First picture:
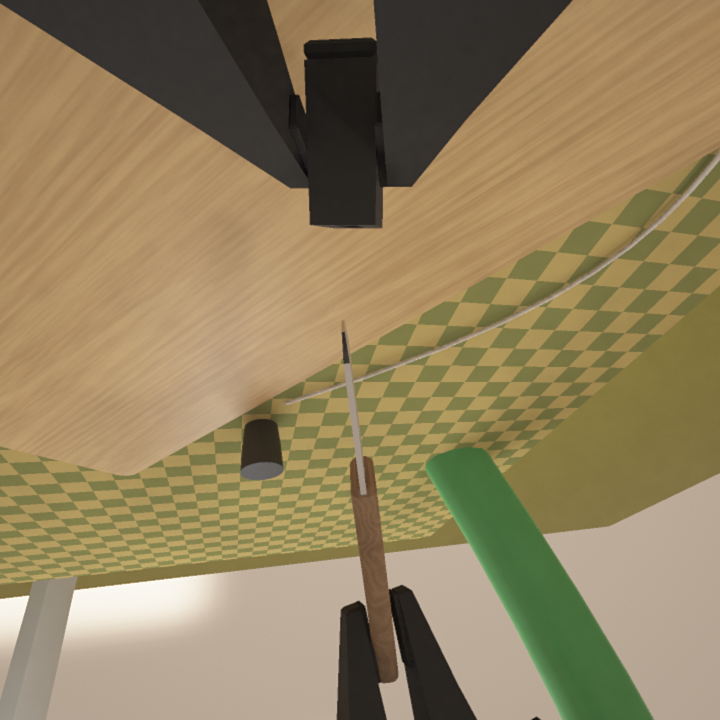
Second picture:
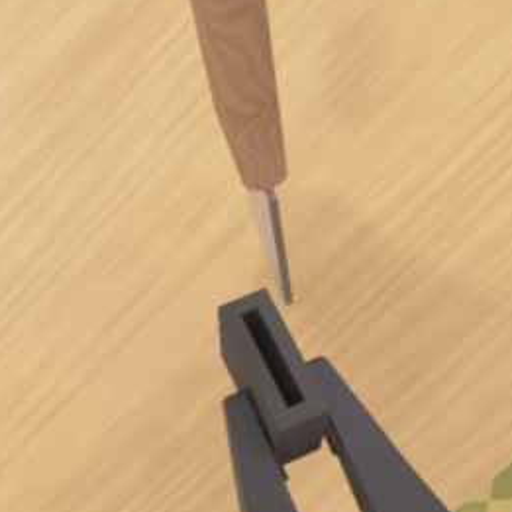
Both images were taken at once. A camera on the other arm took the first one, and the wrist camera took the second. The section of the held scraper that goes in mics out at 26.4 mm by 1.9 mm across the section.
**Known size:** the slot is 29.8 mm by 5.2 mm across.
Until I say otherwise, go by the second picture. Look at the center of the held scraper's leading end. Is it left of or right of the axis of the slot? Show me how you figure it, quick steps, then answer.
Tip at (274, 273), slot at (272, 356)
Gap along the axis ≈ 28.9 mm
Pushed straight in, it lands at (271, 324)
Its miss has a component of 2.5 px left
Scale that way ≈ 3.68 px/mm
Offset = 2.5 / 3.68 = 0.7 mm
Answer: Left
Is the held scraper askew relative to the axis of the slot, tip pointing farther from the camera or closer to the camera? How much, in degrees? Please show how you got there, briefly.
If it were straight, the held scraper would be seen about 29° from end-on
It's seen about 28° from end-on
Its tail end leans 29 - 28 = 1° closer to the camera, so its tip points farther from the camera
Answer: Farther, 1 deg
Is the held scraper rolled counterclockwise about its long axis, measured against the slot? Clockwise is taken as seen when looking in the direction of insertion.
No
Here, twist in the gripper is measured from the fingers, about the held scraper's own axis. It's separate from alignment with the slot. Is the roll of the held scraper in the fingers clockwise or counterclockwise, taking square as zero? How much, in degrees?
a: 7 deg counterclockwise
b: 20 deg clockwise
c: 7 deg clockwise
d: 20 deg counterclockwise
d
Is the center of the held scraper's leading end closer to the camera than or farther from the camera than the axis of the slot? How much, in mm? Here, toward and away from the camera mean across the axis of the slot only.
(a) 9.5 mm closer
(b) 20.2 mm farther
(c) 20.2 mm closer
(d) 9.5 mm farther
d
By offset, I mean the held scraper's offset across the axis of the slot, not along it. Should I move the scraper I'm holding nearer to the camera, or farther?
I should move it nearer.
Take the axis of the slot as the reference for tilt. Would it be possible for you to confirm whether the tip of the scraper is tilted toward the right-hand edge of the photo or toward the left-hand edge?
It is tilted toward the right-hand edge.
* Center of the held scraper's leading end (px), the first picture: (343, 325)
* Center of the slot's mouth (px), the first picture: (352, 227)
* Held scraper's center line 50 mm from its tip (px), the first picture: (361, 466)
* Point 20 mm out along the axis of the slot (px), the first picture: (352, 301)
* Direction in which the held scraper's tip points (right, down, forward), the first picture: [-0.11, -0.94, -0.31]
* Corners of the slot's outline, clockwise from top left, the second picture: (240, 314), (257, 307), (305, 400), (287, 408)
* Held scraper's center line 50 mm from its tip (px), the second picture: (252, 152)
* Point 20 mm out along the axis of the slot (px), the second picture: (274, 324)
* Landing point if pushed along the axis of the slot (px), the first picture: (341, 227)
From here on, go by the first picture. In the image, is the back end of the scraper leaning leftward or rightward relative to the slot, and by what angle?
Rightward, 6°
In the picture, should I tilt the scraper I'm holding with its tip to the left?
No
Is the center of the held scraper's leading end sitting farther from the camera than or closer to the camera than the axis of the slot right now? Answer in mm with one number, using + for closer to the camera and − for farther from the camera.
-9.0
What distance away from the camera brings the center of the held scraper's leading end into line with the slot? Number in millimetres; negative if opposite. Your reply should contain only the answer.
-9.0
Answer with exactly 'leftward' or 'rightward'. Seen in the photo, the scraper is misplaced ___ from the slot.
leftward
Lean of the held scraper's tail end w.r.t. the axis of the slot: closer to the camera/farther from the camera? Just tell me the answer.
Farther
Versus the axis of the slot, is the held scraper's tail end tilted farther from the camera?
Yes
